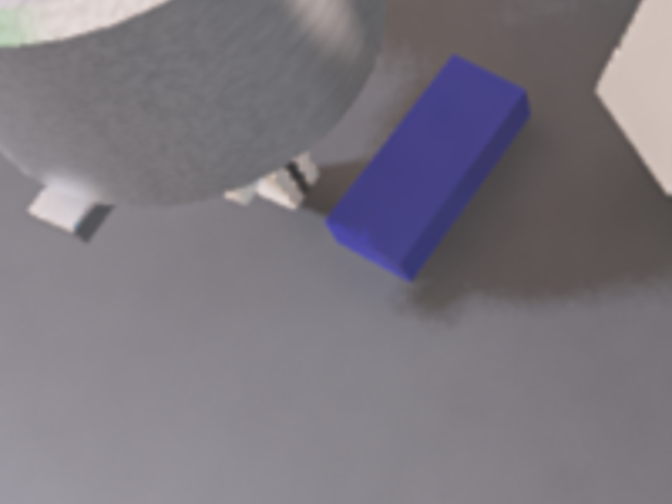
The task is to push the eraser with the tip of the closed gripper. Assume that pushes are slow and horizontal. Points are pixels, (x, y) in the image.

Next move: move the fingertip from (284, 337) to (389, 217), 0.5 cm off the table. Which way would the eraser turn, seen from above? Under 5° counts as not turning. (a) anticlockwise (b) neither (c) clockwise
b
